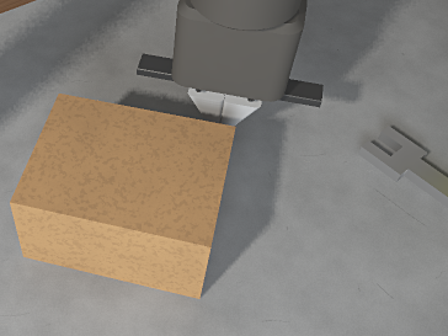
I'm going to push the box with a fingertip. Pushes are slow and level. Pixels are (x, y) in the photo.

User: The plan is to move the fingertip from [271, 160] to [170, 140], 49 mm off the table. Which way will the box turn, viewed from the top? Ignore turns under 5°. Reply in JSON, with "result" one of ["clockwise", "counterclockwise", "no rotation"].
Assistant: {"result": "counterclockwise"}
